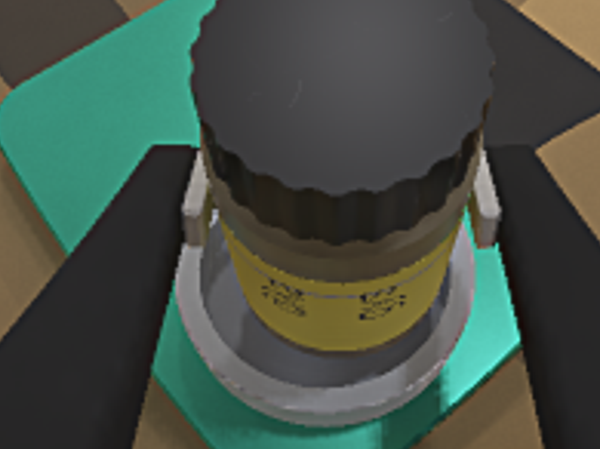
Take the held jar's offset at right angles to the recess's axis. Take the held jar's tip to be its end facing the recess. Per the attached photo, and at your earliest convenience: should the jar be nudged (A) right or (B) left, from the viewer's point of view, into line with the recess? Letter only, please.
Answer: B

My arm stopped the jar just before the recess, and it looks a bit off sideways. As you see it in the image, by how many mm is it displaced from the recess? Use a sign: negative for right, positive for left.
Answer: -2.4 mm

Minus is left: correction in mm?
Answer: -2.4 mm
